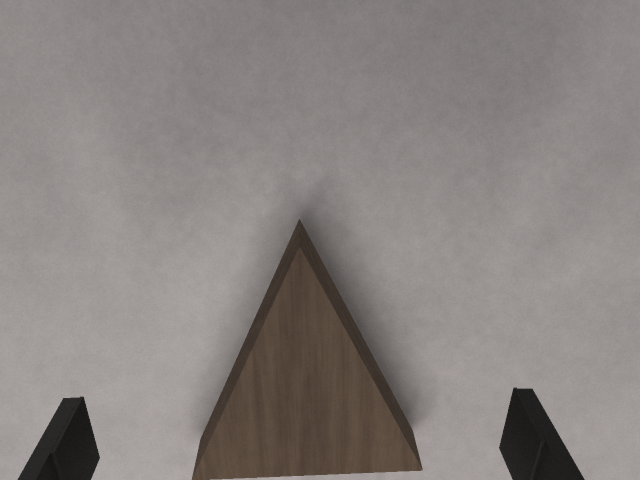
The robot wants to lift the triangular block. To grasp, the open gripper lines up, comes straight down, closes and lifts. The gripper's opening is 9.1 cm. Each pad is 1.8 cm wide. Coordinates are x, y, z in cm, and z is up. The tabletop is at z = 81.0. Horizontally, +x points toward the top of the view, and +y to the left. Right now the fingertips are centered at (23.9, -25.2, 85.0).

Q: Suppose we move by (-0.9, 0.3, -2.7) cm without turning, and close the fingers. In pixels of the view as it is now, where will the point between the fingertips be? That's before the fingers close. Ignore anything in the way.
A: (290, 371)

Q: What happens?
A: It's held firmly, and lifts cleanly.
